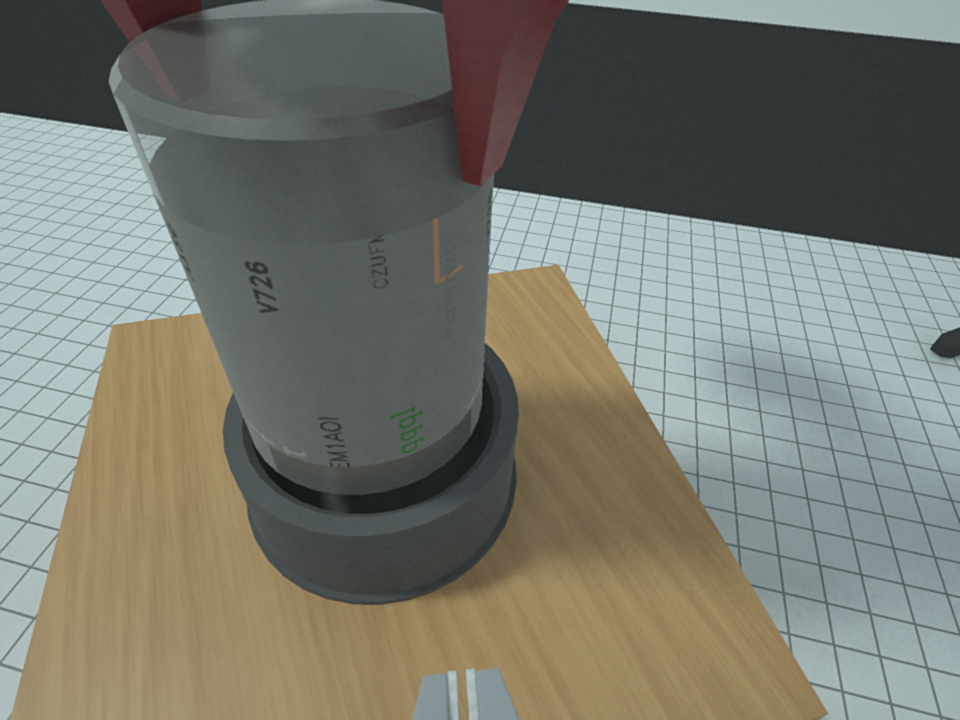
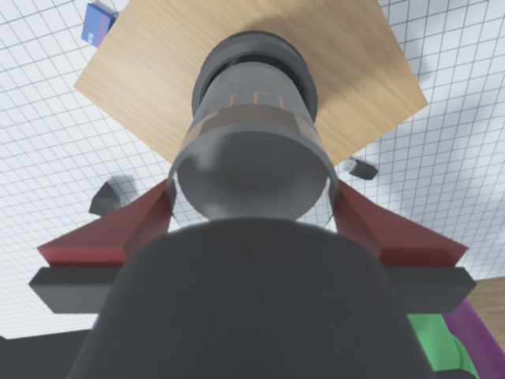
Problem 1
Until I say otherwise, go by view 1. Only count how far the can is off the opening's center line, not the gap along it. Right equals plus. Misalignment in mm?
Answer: -1.7 mm
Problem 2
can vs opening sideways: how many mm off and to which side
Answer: 1.7 mm, left
